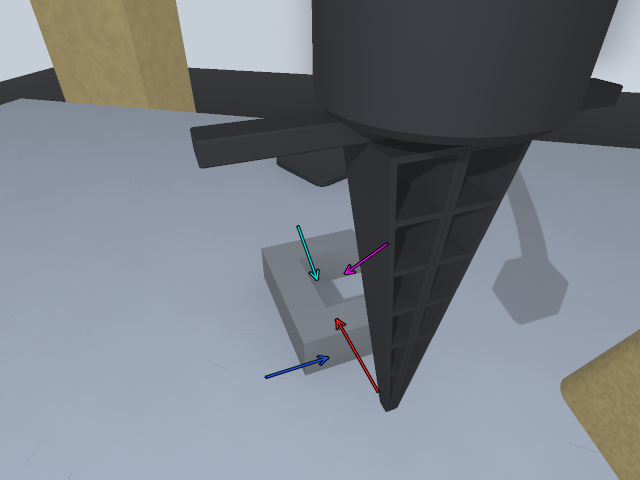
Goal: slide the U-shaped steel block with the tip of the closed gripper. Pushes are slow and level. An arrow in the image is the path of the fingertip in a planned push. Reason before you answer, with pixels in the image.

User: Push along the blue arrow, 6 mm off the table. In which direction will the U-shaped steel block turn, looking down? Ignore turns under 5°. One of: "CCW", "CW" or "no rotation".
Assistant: Center of mass: [322, 294]
Path: [266, 377] to [327, 357]
Looking along the push, its line passes 38 mm right of the center of mass.
Pushing on the right turns it counterclockwise.
Answer: CCW
